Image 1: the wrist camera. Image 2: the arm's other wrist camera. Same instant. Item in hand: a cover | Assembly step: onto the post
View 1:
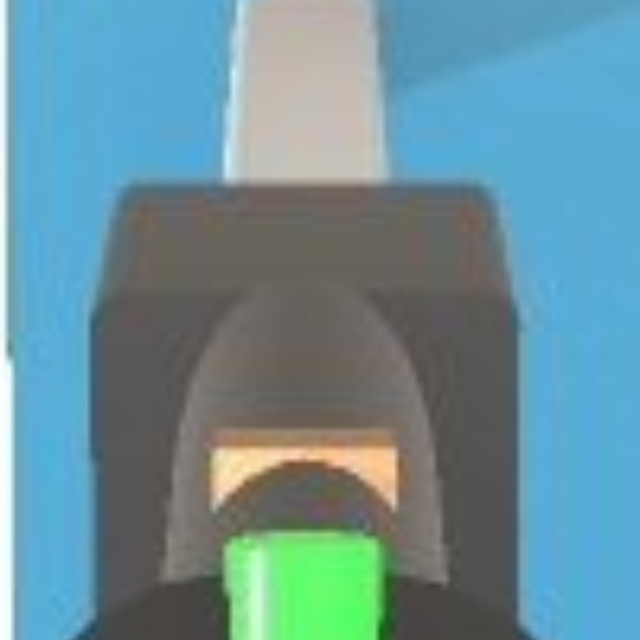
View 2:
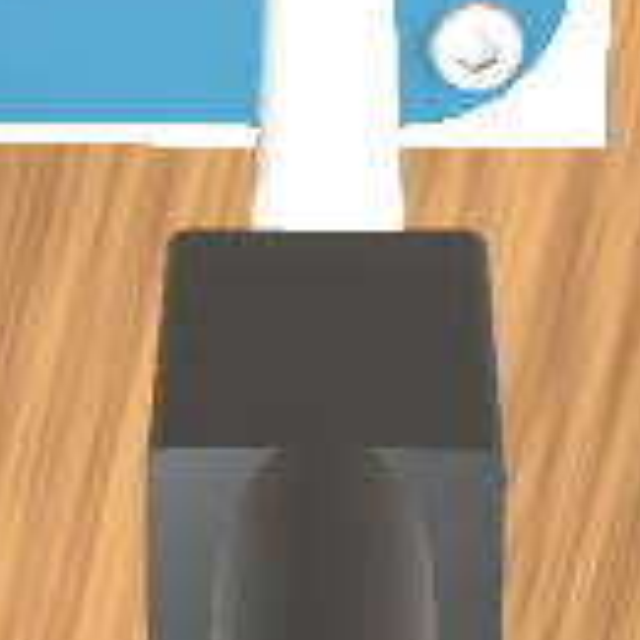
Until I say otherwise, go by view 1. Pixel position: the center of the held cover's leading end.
(305, 370)
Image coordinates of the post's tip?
(305, 305)
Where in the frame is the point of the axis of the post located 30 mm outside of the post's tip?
(304, 496)
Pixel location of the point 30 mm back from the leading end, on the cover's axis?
(304, 586)
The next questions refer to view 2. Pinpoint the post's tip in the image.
(326, 257)
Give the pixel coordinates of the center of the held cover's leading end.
(326, 371)
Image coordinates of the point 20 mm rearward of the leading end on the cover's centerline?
(324, 614)
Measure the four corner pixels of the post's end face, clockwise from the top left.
(282, 216), (371, 216), (370, 297), (282, 297)
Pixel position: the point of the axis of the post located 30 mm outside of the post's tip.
(324, 597)
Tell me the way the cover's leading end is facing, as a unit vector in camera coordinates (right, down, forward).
[0.01, -0.38, 0.92]
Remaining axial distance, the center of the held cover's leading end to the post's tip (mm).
11.2 mm
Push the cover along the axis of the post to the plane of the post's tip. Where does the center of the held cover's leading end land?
(326, 257)
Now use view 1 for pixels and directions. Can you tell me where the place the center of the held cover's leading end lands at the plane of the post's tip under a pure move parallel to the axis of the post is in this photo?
(305, 305)
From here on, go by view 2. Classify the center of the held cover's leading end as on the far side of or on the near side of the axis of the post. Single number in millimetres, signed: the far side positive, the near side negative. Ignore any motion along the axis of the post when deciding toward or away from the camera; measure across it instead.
0.0
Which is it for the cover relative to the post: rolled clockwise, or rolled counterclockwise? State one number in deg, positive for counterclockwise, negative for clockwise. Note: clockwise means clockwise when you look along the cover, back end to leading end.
0.0
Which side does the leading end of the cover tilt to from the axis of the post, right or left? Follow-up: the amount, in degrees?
0.0°
